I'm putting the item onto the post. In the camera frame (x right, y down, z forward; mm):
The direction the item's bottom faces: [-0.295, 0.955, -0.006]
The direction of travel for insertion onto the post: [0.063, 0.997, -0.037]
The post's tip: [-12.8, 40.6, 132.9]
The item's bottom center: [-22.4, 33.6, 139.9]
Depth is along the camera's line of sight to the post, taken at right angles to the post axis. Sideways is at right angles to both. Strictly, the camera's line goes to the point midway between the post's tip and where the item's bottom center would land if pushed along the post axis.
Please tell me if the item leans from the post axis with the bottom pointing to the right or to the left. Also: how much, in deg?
left, 20 degrees
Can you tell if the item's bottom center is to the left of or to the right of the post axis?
left
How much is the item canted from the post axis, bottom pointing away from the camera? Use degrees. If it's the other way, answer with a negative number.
5
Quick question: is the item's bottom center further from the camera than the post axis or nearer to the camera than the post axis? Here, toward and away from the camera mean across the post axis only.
further
